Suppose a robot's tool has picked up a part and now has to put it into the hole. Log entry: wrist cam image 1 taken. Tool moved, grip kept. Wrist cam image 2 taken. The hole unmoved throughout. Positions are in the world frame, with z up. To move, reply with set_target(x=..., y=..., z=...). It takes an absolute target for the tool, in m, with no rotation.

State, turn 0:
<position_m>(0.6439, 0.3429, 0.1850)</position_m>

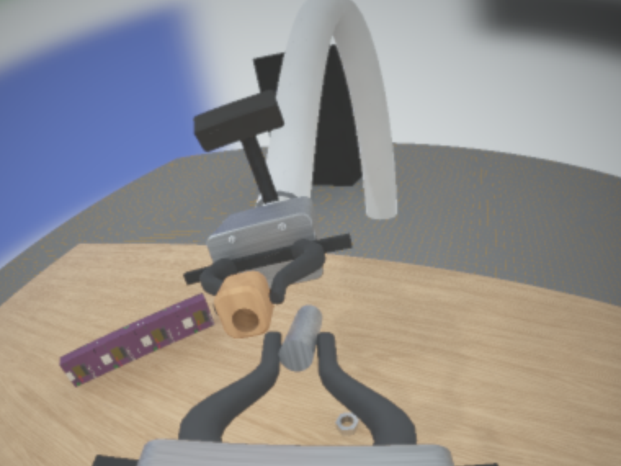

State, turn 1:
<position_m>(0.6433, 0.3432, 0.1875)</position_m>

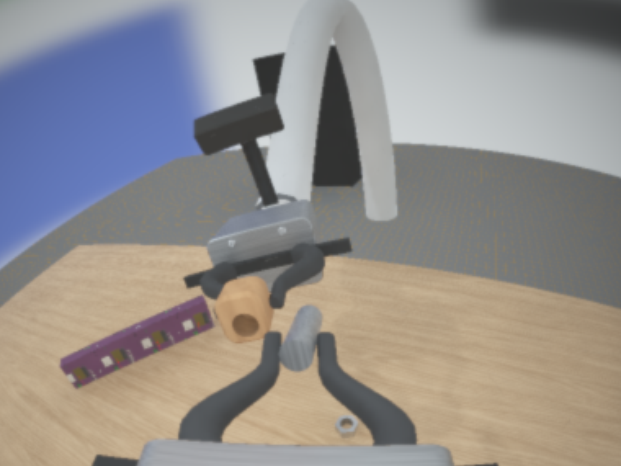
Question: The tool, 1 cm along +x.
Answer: set_target(x=0.6533, y=0.3432, z=0.1875)
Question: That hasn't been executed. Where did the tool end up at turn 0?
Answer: (0.6439, 0.3429, 0.1850)
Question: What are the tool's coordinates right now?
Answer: (0.6433, 0.3432, 0.1875)
